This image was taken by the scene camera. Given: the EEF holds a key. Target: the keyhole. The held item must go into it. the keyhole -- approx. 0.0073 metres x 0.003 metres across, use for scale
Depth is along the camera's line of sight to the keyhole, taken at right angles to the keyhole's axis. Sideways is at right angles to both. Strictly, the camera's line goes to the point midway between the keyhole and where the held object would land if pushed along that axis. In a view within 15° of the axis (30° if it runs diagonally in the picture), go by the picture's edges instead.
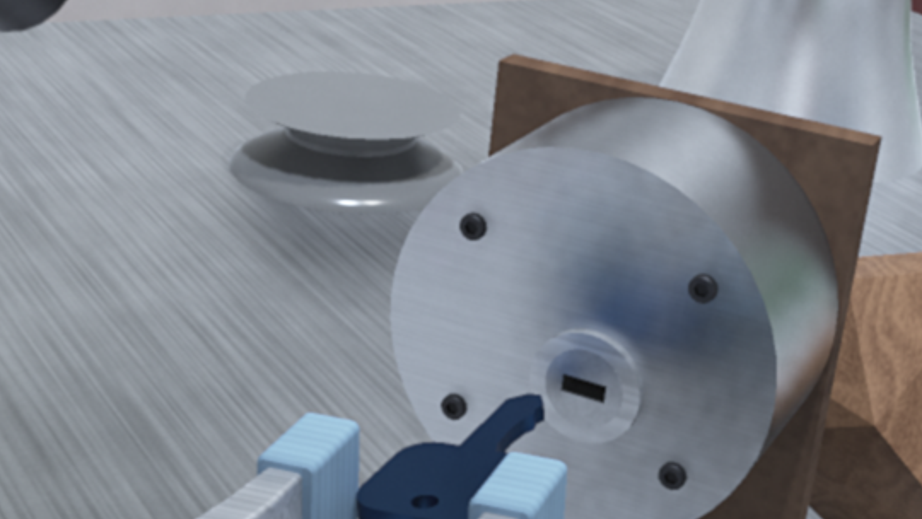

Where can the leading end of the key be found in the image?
(535, 401)
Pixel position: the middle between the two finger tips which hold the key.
(430, 499)
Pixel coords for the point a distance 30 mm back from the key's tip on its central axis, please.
(450, 488)
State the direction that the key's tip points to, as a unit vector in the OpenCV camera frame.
[0.46, -0.35, 0.81]
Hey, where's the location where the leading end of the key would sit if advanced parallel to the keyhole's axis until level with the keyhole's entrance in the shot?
(546, 392)
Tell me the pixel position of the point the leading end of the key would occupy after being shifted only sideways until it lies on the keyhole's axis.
(573, 398)
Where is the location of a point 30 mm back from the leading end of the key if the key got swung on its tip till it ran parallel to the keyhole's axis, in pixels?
(448, 479)
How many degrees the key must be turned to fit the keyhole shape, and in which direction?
9° clockwise
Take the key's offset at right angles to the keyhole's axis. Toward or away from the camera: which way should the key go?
Toward the camera
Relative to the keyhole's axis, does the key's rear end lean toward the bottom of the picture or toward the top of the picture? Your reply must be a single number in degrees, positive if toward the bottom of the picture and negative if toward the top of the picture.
2
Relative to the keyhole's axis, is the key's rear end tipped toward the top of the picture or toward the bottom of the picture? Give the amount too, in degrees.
Down, 2°
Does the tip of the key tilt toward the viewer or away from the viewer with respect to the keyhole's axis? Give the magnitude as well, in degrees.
Toward, 2°
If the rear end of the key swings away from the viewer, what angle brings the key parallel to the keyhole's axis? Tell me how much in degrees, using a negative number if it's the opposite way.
-2
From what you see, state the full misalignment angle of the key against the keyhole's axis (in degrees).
3°
